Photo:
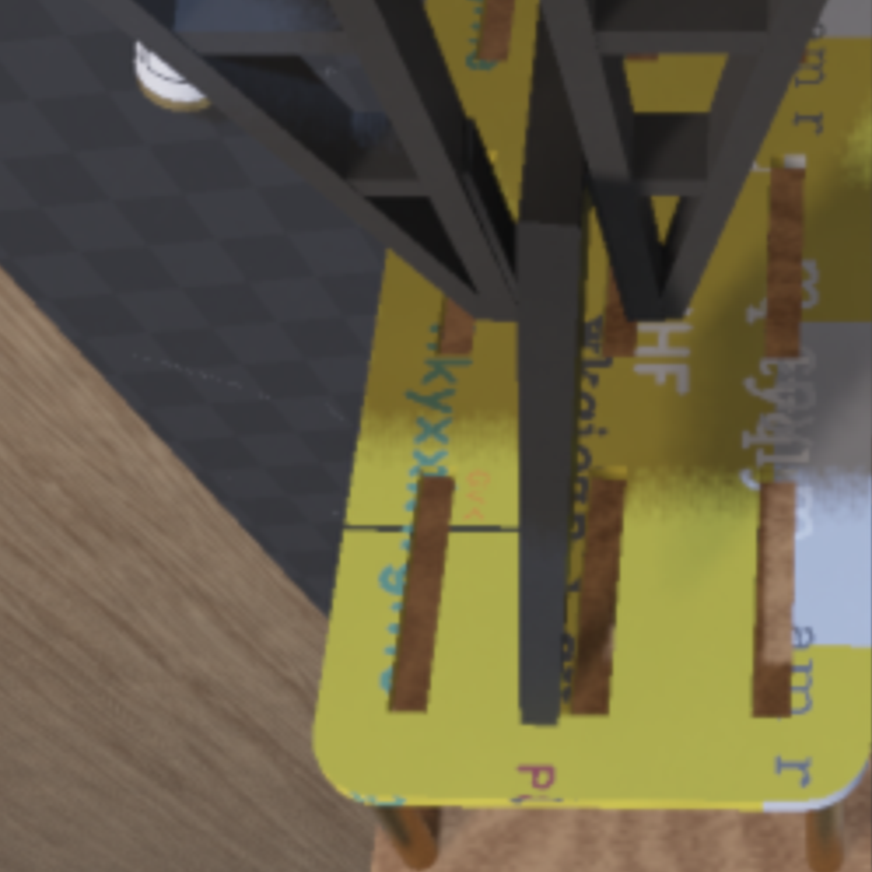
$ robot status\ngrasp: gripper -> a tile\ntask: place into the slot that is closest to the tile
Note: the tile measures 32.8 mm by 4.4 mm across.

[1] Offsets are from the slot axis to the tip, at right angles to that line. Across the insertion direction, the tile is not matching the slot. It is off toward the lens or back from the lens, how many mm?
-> Toward the lens, 2 mm.

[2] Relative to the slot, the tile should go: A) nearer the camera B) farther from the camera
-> B

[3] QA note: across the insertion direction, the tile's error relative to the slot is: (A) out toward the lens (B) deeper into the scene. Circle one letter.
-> A

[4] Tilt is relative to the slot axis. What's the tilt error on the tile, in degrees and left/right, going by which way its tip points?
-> 8° left

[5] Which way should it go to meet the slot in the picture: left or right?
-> Right

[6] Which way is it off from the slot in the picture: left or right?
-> Left

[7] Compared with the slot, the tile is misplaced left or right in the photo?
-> Left

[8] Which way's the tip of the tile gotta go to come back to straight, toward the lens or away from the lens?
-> Toward
